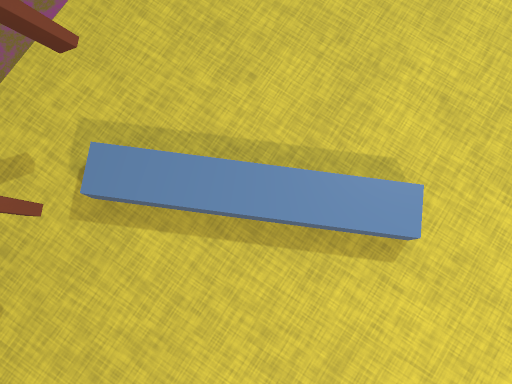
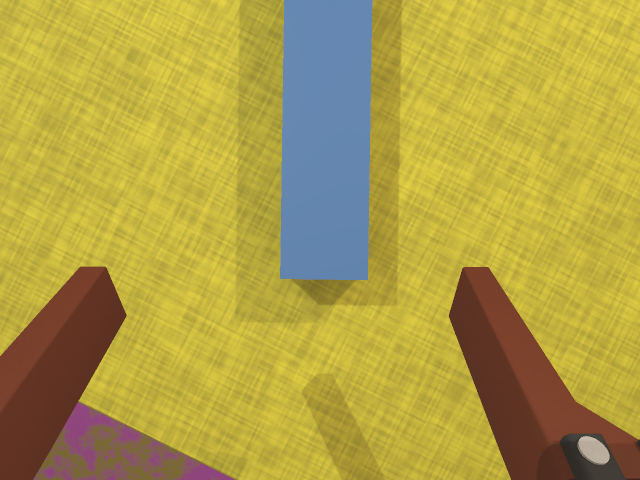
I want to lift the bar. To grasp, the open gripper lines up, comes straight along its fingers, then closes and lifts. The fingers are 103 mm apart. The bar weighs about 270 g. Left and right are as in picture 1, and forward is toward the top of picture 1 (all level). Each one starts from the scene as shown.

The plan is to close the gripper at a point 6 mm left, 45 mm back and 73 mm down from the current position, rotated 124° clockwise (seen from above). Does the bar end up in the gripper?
No.

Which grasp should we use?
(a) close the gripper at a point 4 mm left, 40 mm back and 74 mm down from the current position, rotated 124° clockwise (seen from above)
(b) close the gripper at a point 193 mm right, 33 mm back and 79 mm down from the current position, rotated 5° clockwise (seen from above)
(b)

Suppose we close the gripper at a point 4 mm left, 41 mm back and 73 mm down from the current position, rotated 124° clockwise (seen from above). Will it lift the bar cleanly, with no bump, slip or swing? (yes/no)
no

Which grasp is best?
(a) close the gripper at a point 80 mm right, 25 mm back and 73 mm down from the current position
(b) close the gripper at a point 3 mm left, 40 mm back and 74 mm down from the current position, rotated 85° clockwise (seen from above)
(a)

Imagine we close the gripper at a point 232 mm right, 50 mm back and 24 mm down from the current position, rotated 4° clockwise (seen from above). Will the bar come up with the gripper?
No.

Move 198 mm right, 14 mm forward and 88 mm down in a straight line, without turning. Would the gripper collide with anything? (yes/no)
yes

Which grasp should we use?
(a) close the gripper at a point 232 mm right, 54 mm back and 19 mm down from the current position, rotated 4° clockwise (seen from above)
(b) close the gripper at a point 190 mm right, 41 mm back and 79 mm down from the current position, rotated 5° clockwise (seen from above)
(b)

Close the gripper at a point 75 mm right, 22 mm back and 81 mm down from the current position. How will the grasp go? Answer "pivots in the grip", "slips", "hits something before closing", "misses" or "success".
success

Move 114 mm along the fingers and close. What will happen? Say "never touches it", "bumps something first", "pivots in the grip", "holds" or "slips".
bumps something first

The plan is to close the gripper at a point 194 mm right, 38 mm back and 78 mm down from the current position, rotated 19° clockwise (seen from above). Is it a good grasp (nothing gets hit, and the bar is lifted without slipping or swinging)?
No.

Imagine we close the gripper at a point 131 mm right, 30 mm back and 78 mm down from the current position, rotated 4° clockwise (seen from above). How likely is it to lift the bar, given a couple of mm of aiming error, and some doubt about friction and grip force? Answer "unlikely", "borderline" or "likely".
likely
